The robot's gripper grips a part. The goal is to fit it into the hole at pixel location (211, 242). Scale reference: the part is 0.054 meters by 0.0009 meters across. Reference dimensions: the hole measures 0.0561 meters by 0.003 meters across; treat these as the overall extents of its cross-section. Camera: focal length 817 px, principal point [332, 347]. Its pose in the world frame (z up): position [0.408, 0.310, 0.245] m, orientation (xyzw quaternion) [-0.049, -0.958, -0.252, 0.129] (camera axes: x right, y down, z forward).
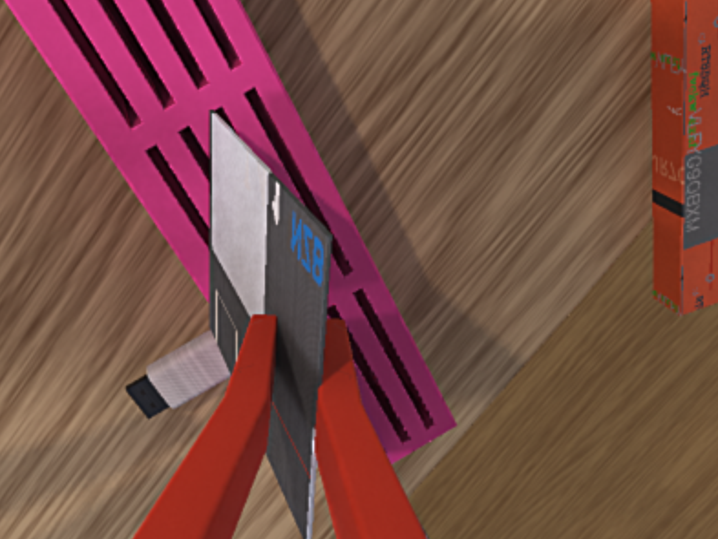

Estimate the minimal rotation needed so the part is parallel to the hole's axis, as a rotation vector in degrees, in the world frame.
[-1, 2, 0]
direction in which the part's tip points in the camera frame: [-0.31, -0.44, 0.84]
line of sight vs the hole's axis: 22.7 degrees
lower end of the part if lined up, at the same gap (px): [217, 256]
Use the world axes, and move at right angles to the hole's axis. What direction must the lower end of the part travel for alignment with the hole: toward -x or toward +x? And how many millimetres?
0.7 mm -x
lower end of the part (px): [211, 224]
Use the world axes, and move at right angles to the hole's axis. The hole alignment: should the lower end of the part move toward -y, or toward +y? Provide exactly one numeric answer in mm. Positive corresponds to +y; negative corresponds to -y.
8.3
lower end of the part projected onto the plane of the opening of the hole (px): [205, 211]
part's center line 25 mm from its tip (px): [233, 262]
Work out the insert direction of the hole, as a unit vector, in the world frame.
[0.00, 0.00, -1.00]
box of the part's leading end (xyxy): [208, 115, 212, 322]
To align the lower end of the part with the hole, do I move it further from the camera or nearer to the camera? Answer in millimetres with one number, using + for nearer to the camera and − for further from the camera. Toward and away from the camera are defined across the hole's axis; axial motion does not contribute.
-8.2
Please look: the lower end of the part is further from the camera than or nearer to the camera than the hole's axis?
nearer
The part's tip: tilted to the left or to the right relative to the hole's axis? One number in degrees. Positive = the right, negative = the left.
-2.7
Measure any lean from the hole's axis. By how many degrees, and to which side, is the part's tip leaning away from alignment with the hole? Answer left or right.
2.7 degrees, left
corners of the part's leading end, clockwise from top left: [208, 115], [212, 115], [212, 321], [209, 322]
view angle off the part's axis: 21.2 degrees
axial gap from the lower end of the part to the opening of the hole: 9.4 mm
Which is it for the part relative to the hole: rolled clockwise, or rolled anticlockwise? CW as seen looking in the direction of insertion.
clockwise
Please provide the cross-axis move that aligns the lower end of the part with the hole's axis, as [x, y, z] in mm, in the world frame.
[-0.7, 8.3, 0.0]
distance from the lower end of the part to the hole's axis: 8.3 mm
